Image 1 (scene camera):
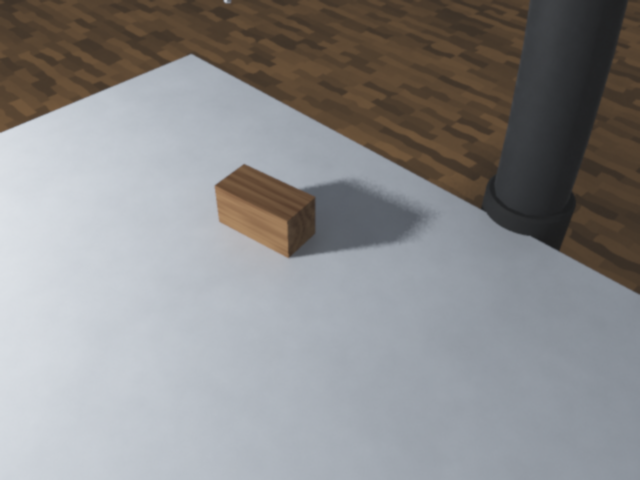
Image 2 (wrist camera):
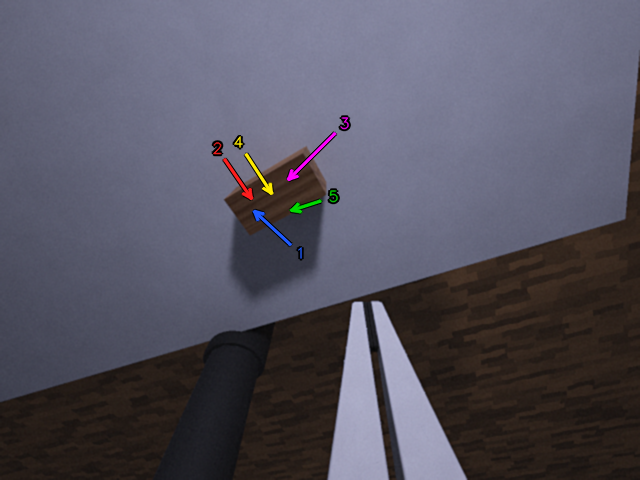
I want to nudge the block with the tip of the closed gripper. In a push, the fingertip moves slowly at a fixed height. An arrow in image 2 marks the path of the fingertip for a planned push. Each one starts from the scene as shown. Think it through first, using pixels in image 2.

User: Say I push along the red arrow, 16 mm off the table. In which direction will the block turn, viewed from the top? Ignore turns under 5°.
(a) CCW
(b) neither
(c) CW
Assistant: Center of mass: [278, 190]
Path: [224, 159] to [251, 198]
Looking along the push, its line passes 32 mm right of the center of mass.
Pushing on the right turns it counterclockwise.
Answer: a

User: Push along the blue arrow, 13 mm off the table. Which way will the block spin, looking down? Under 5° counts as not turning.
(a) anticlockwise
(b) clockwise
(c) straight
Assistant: Center of mass: [278, 190]
Path: [290, 244] to [254, 211]
Looking along the push, its line passes 40 mm left of the center of mass.
Pushing on the left turns it clockwise.
Answer: b
